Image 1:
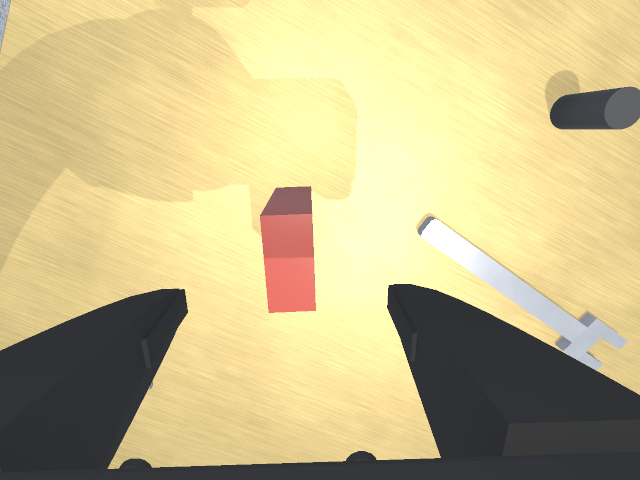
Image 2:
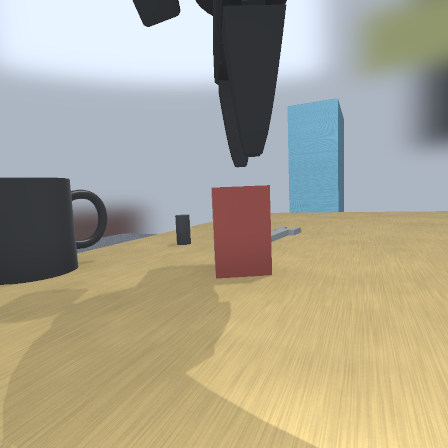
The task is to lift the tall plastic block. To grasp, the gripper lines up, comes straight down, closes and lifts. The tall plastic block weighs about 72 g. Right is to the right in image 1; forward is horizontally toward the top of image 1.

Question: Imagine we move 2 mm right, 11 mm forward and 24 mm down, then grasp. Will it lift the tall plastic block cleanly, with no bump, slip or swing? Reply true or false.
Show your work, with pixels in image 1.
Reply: Open fingertips: [206, 255] and [382, 252]
Their height above the table: 72 mm
Way in: clear.
The fingers overlap it by 4 mm from their tips.
Width at the pads: 22 mm
Once gripped, the pads press on it head-on.
Weight: about 72 g
Center of mass: [293, 240], 4 mm horizontally from the middle of where it's gripped
The pads can hold that.
Answer: true
